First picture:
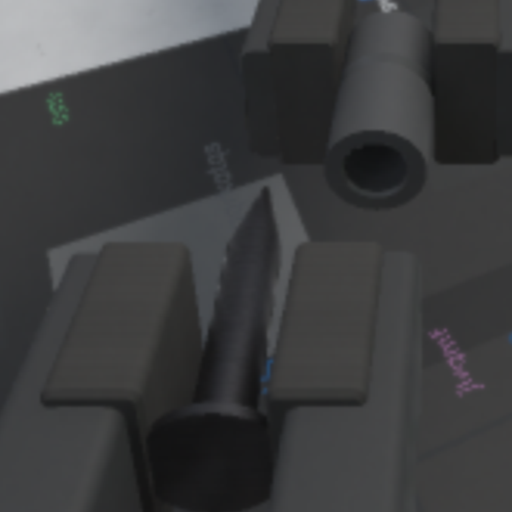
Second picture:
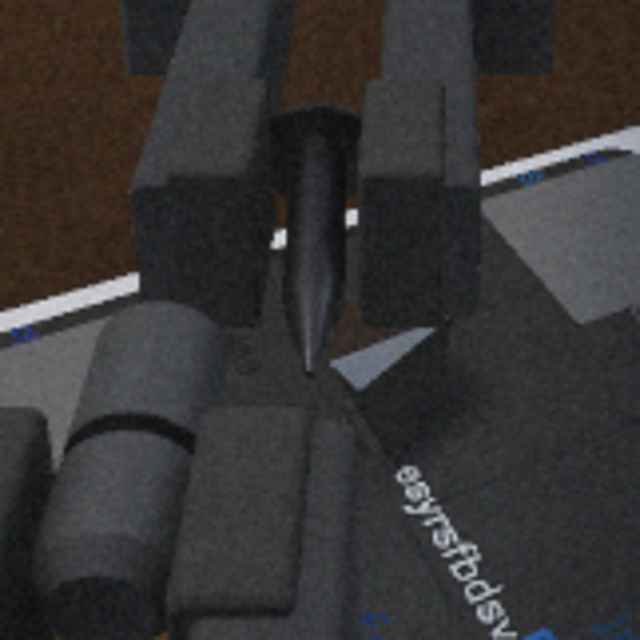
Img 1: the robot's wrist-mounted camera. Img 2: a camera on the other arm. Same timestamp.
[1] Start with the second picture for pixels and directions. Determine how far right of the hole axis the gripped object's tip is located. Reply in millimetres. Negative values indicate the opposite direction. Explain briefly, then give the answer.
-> Tip at (309, 374), hole at (163, 354)
Gap along the axis ≈ 0.2 mm
Pushed straight in, it lands at (309, 376)
Its miss has a component of 147.7 px right
Scale that way ≈ 11.81 px/mm
Offset = 147.7 / 11.81 = 12.5 mm
=> 12.5
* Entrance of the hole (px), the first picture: (375, 170)
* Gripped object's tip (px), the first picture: (265, 189)
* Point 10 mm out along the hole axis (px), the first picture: (366, 241)
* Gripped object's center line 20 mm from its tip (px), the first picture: (236, 346)
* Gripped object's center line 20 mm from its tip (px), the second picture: (316, 221)
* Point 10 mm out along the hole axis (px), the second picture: (183, 272)
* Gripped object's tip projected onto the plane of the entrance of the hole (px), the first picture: (266, 188)
